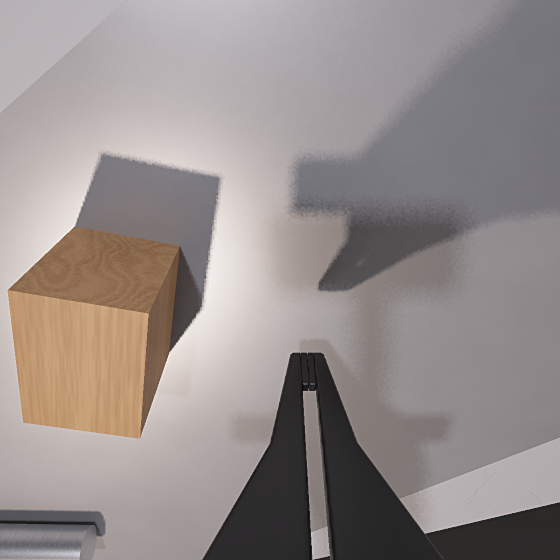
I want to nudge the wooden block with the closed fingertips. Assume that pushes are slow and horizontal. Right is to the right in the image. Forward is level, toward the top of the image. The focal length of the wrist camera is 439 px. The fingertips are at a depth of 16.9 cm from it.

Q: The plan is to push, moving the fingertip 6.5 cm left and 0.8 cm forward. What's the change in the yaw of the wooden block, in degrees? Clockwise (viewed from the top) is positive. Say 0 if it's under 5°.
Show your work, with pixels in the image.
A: The push goes from (306, 355) to (133, 337).
In the image, it goes mostly left.
The center of mass is at (106, 329). Projected to the push's height, it's at (103, 333).
The push's line passes through the center of mass.
Pushing left, through the center of mass, slides it with almost no turn.
Answer: 0
